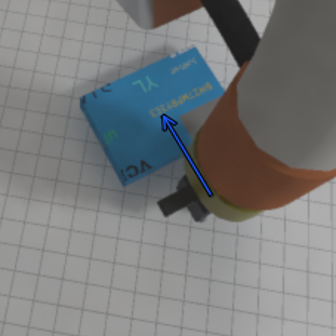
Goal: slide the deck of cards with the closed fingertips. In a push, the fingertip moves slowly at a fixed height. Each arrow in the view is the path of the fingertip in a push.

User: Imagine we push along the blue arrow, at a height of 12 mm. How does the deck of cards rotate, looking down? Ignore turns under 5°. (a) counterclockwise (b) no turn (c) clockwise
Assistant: b
